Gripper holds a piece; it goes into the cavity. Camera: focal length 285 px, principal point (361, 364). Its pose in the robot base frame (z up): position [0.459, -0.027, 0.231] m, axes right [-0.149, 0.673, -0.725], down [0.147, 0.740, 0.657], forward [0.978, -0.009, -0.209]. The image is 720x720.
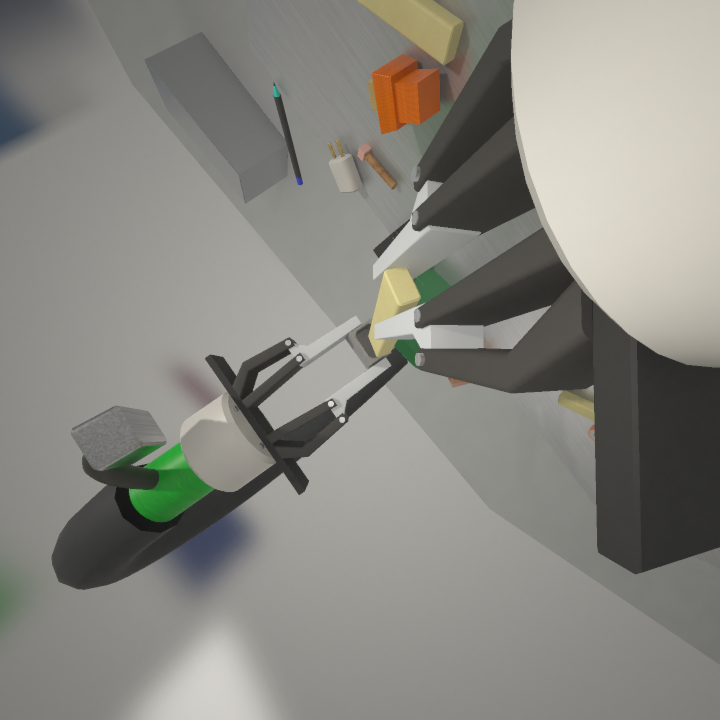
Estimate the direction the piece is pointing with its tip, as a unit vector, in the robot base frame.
[0.99, 0.13, 0.00]

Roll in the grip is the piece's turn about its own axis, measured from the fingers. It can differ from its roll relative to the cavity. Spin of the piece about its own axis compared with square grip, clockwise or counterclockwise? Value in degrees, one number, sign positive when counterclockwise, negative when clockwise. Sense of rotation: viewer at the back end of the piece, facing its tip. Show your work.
Across its tip, its midline runs from (373, 346) to (385, 341)
Square in the fingers, that would run from (372, 344) to (386, 343)
So it's rolled about 19° counterclockwise
Answer: 19

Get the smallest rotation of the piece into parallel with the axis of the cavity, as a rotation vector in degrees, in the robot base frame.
[0, 2, -7]

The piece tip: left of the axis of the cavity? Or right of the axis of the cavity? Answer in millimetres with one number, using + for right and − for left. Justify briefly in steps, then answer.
Tip at (379, 344), cavity at (372, 340)
Gap along the axis ≈ 2.4 mm
Pushed straight in, it lands at (378, 344)
Its miss has a component of 6.6 px right
Scale that way ≈ 1.28 px/mm
Offset = 6.6 / 1.28 = 5.2 mm
Answer: 5.2

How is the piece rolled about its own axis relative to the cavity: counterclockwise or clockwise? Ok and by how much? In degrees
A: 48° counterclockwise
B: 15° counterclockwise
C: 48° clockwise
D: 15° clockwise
D

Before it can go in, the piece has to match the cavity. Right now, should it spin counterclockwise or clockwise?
counterclockwise

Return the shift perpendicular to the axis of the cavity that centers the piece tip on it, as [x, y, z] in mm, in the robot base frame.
[0.1, -5.8, 1.6]

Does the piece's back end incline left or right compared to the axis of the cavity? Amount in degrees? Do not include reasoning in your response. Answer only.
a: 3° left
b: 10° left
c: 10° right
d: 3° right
a

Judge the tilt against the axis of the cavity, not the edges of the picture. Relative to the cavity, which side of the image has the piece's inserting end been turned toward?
Right

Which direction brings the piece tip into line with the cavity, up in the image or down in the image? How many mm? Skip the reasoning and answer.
Up, 3.1 mm

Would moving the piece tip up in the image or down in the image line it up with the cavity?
Up

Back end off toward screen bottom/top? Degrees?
Toward screen top, 7°

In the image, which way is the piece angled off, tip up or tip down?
Tip down

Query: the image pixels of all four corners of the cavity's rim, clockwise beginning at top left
(353, 333), (371, 321), (390, 347), (372, 359)

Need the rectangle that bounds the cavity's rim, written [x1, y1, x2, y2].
[353, 321, 390, 359]

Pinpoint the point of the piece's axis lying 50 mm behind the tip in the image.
(389, 317)

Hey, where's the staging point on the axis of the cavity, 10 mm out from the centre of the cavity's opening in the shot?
(374, 337)

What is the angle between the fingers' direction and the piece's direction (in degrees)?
18°

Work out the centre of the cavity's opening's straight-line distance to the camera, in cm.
22.0 cm
